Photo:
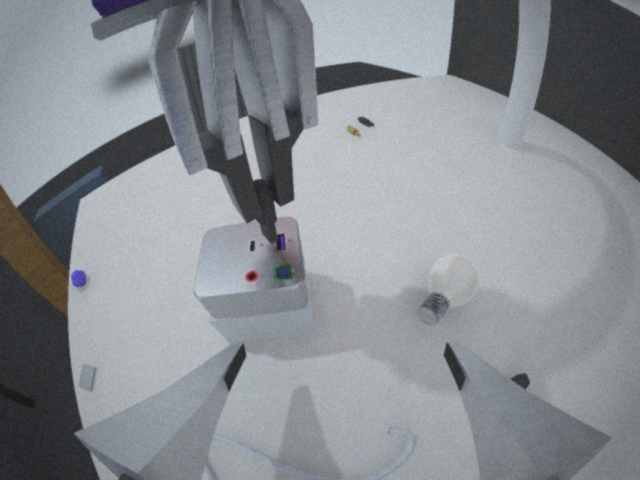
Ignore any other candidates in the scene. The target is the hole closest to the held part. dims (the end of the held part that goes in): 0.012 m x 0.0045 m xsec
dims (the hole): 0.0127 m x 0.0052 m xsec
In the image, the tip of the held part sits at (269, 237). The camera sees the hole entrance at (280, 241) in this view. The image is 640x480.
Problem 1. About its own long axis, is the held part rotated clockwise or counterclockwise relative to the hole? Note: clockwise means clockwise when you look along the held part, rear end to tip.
counterclockwise
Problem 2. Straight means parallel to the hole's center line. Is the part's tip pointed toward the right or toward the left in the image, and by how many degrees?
Toward the left, 2.2°
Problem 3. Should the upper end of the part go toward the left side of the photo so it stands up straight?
Yes
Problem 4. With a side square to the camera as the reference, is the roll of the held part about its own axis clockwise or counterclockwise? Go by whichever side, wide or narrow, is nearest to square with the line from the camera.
counterclockwise
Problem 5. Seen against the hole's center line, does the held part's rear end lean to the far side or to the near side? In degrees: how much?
far side, 9.1°
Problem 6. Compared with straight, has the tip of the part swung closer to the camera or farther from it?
closer
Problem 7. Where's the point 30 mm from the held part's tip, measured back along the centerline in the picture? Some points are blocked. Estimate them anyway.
(259, 188)
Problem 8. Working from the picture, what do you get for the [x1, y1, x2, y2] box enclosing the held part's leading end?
[261, 230, 278, 244]
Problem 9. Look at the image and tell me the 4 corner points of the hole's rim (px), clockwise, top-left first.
(275, 234), (284, 233), (285, 249), (276, 251)
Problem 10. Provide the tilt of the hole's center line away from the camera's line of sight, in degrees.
42.8°
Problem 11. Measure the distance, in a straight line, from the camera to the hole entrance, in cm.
14.9 cm
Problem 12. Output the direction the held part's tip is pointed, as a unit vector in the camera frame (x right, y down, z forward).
[0.06, 0.78, 0.63]
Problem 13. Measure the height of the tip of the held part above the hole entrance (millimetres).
6.5 mm
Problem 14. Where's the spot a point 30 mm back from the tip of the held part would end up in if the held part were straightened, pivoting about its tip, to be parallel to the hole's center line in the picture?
(258, 194)
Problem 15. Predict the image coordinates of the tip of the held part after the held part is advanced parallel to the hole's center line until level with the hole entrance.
(272, 245)
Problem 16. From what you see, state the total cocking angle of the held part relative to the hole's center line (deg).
9.4°
